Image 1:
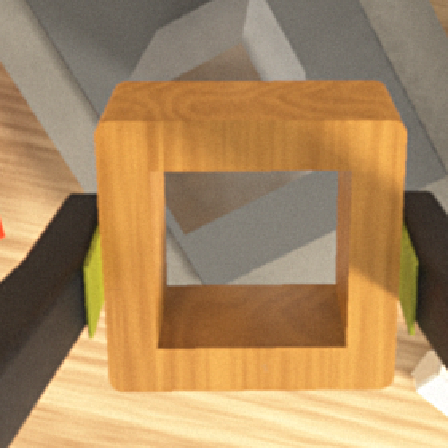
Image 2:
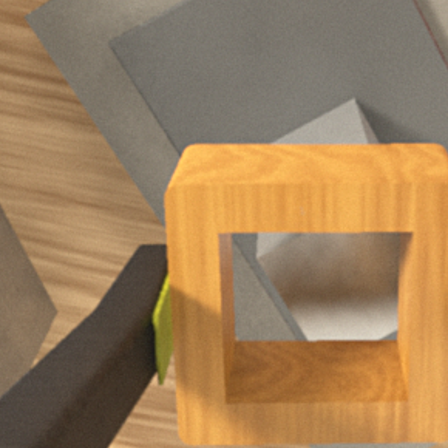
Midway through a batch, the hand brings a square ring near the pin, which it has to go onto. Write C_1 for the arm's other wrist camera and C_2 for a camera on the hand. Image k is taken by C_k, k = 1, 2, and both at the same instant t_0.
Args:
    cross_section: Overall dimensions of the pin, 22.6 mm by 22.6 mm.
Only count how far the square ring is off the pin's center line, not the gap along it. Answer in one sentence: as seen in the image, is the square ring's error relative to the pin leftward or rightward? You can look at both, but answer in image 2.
Its error is leftward.
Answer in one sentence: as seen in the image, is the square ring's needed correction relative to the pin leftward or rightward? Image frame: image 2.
Its needed correction is rightward.
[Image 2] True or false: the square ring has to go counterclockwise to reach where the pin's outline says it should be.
True.
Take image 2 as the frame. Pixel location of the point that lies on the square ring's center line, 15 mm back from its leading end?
(316, 310)
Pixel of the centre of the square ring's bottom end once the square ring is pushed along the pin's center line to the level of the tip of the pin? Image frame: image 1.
(253, 185)
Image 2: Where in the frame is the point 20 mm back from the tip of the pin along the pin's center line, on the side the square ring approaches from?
(362, 342)
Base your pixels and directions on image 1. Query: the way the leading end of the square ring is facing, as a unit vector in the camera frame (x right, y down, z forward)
[-0.03, -0.33, 0.94]
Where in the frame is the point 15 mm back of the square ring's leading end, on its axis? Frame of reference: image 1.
(251, 252)
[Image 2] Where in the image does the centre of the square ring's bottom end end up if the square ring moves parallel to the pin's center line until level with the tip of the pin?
(314, 243)
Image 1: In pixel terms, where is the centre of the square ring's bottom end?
(251, 207)
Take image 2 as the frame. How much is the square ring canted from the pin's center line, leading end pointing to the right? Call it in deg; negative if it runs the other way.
2
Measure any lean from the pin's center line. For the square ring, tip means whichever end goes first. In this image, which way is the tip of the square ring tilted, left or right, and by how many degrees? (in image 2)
Right, 2 degrees
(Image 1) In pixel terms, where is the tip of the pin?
(212, 142)
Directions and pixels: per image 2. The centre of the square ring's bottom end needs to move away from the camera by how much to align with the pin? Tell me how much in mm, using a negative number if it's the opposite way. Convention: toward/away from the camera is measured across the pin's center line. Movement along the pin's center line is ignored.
7.6
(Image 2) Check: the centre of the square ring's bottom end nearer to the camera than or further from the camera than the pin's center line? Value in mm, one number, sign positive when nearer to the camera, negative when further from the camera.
7.6
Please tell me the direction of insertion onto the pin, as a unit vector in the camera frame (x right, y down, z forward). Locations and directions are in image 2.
[-0.06, -0.35, 0.94]
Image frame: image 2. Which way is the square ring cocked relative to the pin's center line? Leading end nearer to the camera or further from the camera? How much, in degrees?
Further, 1 degree
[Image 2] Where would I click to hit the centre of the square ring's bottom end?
(316, 265)
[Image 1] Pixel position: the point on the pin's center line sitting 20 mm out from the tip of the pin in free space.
(201, 190)
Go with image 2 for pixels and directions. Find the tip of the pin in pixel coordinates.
(352, 282)
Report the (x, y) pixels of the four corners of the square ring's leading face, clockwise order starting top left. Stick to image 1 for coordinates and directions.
(112, 80), (387, 79), (377, 322), (125, 324)
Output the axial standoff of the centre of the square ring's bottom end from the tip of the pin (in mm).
8.8 mm
